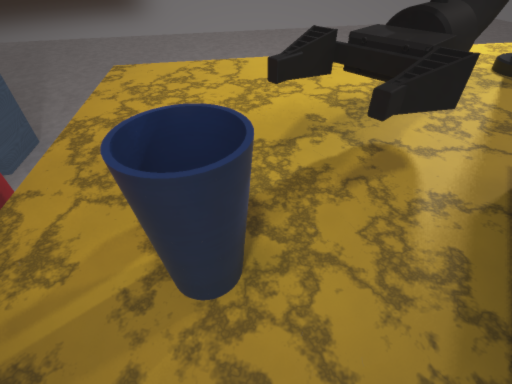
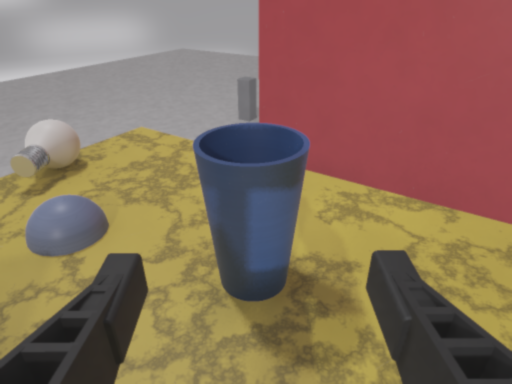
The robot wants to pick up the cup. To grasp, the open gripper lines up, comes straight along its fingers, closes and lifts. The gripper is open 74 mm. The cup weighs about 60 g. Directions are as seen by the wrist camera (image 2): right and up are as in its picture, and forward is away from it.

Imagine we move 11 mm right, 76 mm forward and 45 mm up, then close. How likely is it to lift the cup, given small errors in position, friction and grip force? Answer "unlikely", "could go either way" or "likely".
unlikely
